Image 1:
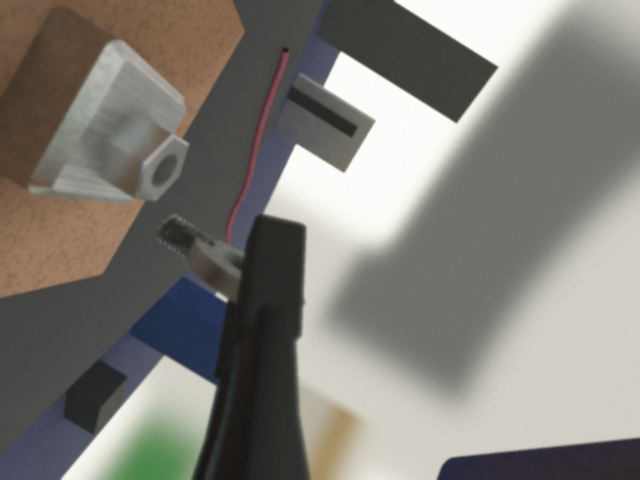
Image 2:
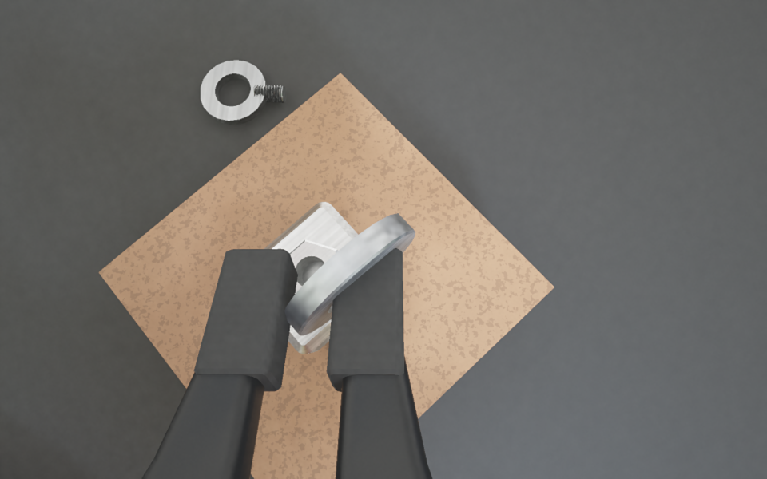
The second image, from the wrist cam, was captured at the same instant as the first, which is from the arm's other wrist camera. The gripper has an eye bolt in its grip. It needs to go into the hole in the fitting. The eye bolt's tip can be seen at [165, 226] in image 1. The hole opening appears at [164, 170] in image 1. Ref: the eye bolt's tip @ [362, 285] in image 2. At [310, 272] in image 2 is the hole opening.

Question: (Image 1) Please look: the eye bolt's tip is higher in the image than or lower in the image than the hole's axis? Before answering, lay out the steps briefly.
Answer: Tip at [165, 226], hole at [164, 170]
Gap along the axis ≈ 2.8 mm
Pushed straight in, it lands at [152, 218]
Its miss has a component of 47.3 px down in the image
Scale that way ≈ 5.75 px/mm
Offset = 47.3 / 5.75 = 8.2 mm
=> Lower
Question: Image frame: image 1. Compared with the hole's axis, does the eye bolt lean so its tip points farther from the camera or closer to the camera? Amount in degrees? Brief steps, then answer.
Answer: Tip at [165, 226]
10 mm back along its center line: [212, 255]
If it were straight, that would be at [212, 255]
The difference has a component of 0.1 px closer to the camera
At about 1.15 px/mm, that's 0.1 / 1.15 = 0.1 mm
Its tail end leans asin(0.1 / 10) = 1° that way, so its tip points farther from the camera
=> 1° farther
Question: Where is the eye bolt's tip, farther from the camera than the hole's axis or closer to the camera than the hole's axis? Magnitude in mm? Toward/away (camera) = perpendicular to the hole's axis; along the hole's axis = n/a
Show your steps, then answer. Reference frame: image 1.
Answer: Image 1: tip at [165, 226], hole at [164, 170]
Image 2: tip at [362, 285], hole at [310, 272]
Let g be the gap along the axis, d the offset away from image 1's camera, and s the offset downward in image 1
s ≈ 8.2 mm
In image 1 it looks 5.3 mm out along the axis: 0.92 g + 0.39 d - 0.03 s = 5.3
In image 2 it looks -3.2 mm across the axis (down is positive): -0.91 d + 0.42 s = -3.2
Solving: g = 2.9 mm, d = 7.3 mm
=> 7.3 mm farther
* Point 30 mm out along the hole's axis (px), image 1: [318, 264]
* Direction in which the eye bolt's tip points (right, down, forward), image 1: [-0.85, -0.53, -0.01]
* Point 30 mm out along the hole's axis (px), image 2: [265, 242]
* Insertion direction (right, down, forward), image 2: [0.04, 0.20, 0.98]
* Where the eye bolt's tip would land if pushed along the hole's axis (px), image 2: [363, 286]
